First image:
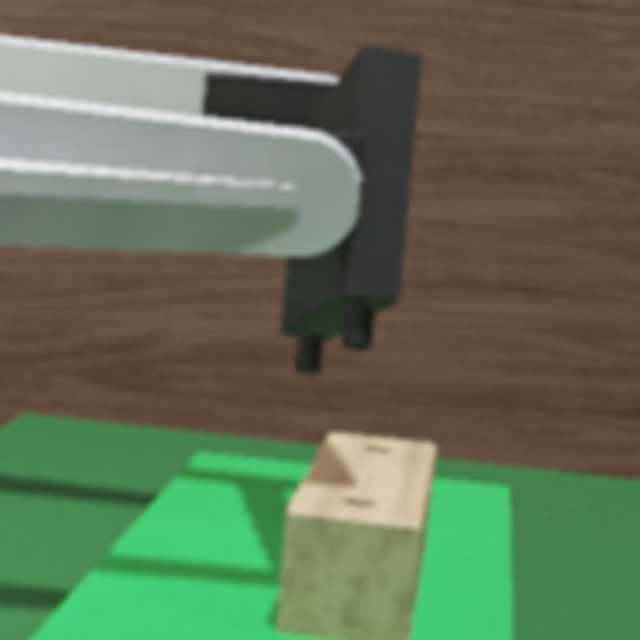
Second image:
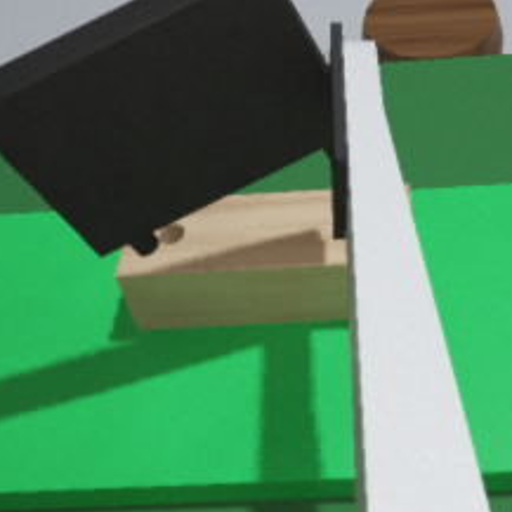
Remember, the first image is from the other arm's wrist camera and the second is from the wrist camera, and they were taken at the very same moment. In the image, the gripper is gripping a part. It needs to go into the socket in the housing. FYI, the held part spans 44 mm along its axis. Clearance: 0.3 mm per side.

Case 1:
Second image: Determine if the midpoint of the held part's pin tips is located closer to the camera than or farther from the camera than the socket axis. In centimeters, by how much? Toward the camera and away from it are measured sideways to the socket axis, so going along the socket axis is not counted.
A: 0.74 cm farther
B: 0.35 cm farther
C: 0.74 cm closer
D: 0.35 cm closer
C
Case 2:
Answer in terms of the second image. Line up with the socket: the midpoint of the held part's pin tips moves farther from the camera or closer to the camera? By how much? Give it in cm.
0.74 cm farther
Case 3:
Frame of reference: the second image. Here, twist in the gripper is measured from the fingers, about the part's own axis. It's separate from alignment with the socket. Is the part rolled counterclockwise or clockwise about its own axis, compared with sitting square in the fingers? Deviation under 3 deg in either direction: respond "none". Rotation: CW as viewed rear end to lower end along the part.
Counterclockwise
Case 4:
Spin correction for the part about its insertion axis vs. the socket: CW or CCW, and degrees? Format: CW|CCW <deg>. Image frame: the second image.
CW 16.0
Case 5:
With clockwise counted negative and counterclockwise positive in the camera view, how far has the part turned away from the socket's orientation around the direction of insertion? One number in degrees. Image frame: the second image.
+16.0°
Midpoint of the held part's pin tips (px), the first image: (329, 362)
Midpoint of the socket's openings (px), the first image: (369, 473)
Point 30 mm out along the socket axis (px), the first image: (386, 286)
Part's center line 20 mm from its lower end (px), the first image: (341, 238)
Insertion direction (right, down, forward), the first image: [-0.07, 0.98, 0.16]
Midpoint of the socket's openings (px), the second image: (266, 228)
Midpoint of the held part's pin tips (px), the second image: (245, 201)
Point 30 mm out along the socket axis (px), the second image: (236, 119)
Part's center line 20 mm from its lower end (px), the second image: (190, 128)
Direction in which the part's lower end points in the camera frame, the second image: [0.37, 0.71, 0.61]
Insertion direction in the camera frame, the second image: [0.09, 0.77, 0.64]
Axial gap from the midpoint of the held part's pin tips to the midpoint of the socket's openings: 1.71 cm
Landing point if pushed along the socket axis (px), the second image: (262, 260)
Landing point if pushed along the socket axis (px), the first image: (320, 467)
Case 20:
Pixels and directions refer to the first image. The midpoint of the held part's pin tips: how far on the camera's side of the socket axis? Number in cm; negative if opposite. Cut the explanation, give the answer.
-0.06
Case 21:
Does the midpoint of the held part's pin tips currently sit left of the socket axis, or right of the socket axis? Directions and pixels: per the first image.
Left
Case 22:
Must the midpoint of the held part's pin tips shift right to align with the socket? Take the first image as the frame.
Yes
